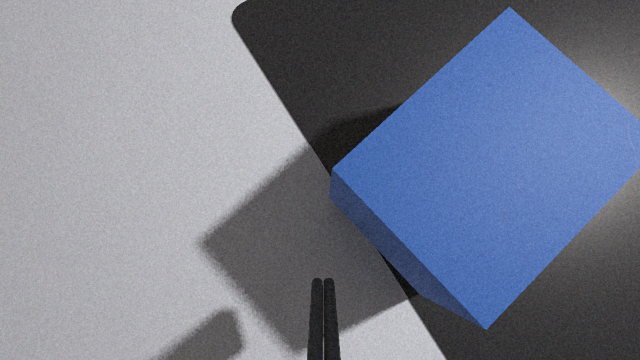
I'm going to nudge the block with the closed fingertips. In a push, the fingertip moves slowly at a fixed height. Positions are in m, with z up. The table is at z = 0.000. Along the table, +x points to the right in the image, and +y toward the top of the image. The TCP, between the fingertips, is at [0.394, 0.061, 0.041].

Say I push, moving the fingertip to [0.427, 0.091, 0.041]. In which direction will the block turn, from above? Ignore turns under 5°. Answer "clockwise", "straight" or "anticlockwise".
straight

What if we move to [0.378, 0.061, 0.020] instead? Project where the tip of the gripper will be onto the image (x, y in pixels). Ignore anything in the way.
[280, 295]

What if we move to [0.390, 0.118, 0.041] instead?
[313, 129]
